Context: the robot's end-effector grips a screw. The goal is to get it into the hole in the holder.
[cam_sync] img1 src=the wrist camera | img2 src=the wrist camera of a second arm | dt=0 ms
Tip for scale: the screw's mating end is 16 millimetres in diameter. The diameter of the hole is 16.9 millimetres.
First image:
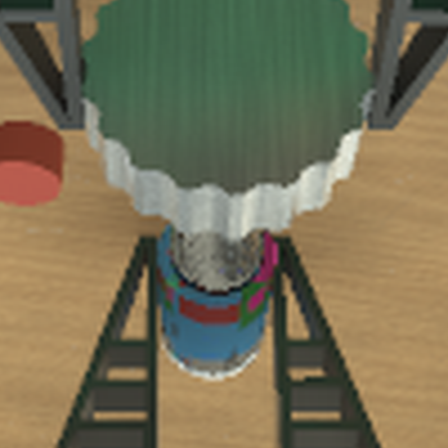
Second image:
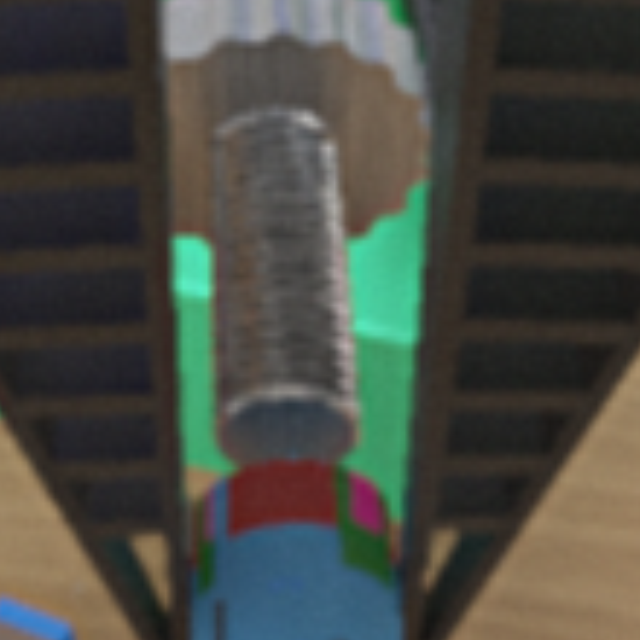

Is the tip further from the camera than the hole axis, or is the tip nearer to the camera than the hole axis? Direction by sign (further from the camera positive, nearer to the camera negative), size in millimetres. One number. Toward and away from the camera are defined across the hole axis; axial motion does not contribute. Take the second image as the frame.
-3.3

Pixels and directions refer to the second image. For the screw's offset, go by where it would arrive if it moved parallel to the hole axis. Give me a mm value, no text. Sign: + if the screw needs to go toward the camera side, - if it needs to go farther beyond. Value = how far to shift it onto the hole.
-3.3

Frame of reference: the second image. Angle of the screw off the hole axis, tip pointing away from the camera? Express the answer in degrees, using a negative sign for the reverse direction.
2

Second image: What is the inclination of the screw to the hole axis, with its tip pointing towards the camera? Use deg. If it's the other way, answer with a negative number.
-2

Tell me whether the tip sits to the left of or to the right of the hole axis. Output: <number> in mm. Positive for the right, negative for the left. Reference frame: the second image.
0.0

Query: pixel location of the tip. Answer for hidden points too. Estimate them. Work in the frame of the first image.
x=217, y=248

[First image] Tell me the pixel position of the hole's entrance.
x=216, y=252

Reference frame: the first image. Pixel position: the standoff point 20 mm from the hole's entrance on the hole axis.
x=219, y=196

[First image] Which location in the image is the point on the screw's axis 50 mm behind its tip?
x=226, y=92

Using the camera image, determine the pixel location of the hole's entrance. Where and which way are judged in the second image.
x=291, y=517

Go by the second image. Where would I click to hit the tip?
x=287, y=439

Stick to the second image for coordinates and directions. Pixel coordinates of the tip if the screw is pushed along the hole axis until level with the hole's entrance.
x=289, y=498

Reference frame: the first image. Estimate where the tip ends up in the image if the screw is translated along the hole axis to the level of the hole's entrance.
x=216, y=268

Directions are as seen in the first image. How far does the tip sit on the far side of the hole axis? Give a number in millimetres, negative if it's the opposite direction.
-3.3

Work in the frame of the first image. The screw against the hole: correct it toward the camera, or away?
away
